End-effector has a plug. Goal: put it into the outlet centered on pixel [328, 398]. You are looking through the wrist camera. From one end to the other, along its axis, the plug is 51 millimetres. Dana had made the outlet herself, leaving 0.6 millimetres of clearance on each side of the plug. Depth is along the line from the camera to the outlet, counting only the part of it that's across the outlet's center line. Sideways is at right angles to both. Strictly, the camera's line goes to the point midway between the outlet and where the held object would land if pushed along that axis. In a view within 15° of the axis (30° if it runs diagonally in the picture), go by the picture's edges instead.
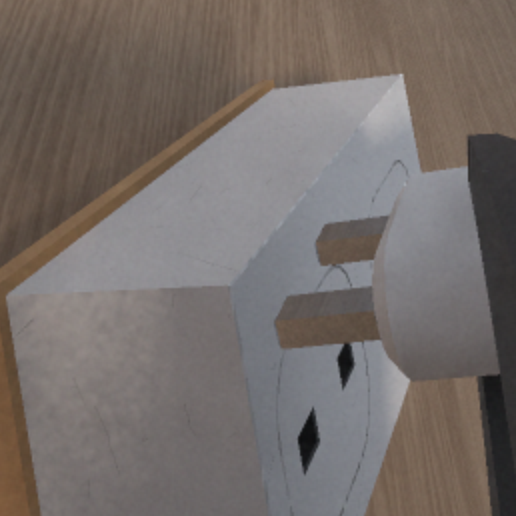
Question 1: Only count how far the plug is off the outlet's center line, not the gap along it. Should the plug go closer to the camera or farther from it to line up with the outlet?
Farther
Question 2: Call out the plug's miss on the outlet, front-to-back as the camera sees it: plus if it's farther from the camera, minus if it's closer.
-30.6 mm
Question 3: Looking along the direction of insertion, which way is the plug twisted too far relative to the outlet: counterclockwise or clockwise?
counterclockwise
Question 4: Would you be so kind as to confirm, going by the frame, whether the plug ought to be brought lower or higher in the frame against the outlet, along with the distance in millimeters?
Lower, 16.8 mm
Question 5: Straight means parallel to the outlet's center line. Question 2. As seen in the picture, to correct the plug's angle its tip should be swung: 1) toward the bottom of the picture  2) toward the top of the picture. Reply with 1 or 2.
2
